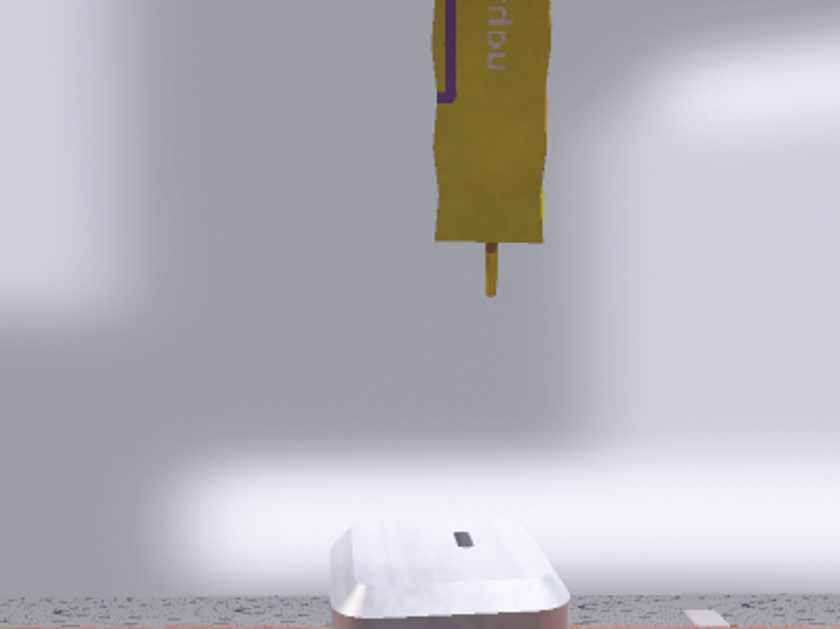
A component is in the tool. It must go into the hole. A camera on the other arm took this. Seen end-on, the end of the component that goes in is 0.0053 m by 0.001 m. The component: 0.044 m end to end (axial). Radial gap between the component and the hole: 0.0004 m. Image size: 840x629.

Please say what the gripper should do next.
Tilt the component's tail end 18° further from the camera, pivoting on its leading end. Twist it 12° anticlockwise, as seen from its tail end. Shift the component 2.9 mm to the left and 7.8 mm further from the camera. Then push it straight in.

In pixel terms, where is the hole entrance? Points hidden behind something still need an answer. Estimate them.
(463, 538)

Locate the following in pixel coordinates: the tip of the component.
(491, 287)

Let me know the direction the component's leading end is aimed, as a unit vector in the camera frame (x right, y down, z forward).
[0.01, 0.87, 0.50]

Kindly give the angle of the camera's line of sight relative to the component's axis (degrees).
69

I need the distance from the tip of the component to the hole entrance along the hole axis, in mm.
28.0

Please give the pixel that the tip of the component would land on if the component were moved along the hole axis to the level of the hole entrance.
(490, 561)
